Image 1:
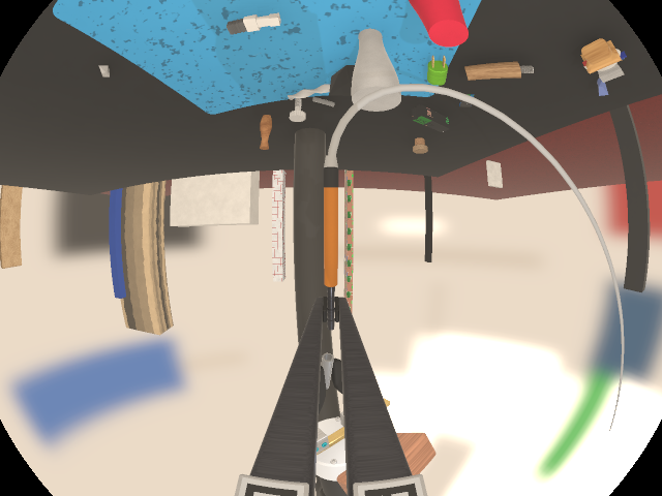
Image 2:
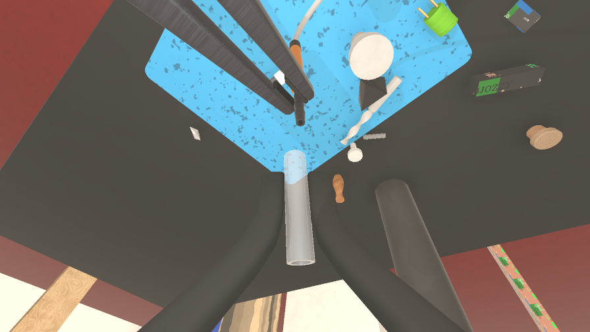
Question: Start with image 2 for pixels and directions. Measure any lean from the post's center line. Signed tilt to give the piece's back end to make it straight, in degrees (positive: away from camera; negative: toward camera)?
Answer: -10°
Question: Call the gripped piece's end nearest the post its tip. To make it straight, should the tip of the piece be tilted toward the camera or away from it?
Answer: The tip should be tilted 10° away from the camera.
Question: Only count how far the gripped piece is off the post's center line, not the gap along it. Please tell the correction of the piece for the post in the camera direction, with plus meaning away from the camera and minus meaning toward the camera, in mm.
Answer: +1.0 mm
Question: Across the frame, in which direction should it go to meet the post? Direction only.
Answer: right
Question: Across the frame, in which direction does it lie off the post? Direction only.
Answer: left
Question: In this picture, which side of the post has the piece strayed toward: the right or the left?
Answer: It has strayed toward the left.
